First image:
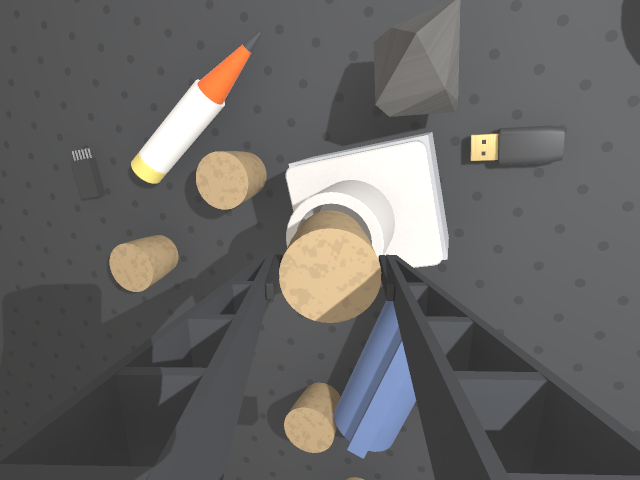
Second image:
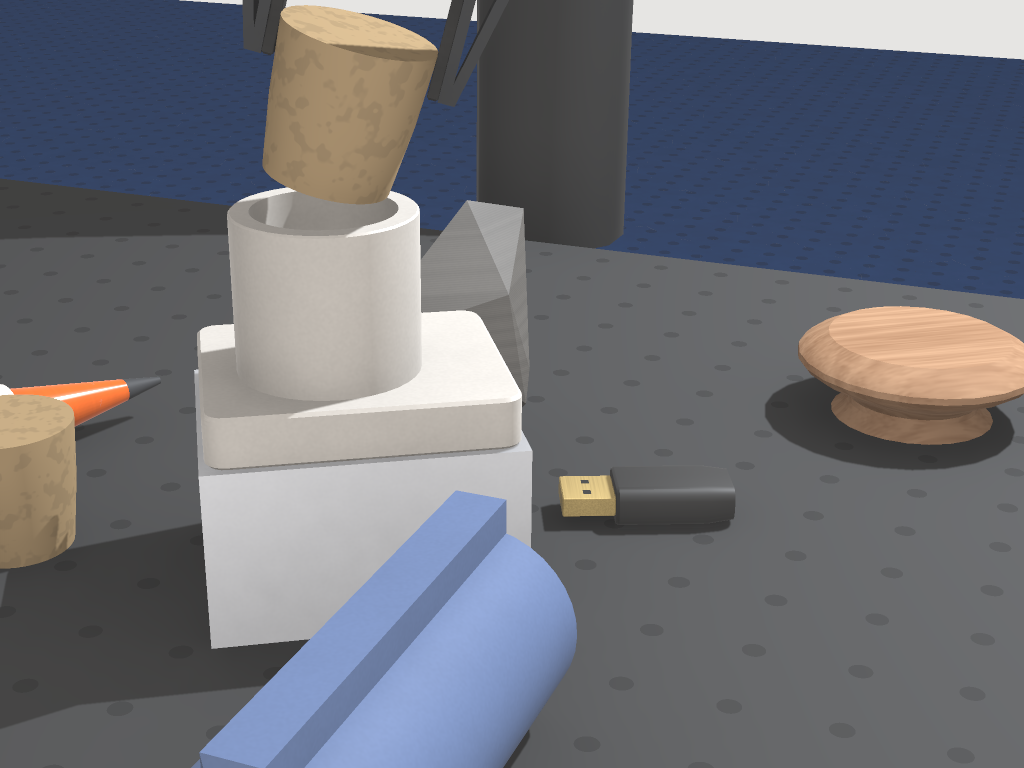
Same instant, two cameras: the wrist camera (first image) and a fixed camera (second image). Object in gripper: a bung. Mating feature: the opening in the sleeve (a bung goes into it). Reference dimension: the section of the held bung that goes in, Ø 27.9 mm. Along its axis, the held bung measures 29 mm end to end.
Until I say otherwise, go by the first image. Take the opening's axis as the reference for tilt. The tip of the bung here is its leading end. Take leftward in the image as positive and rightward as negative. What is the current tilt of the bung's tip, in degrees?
15°
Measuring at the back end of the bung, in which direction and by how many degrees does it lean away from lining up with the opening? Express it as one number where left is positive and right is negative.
-15°
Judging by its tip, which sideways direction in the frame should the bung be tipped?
Right
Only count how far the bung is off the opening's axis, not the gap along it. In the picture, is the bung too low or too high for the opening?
It's too high in the picture.
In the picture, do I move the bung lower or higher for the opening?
Move it lower in the picture.
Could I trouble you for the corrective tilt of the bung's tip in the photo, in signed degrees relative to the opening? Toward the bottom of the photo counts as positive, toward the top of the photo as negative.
+3°
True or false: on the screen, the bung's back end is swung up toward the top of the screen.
False
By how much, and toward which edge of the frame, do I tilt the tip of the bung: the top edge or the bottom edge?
3° toward the bottom edge
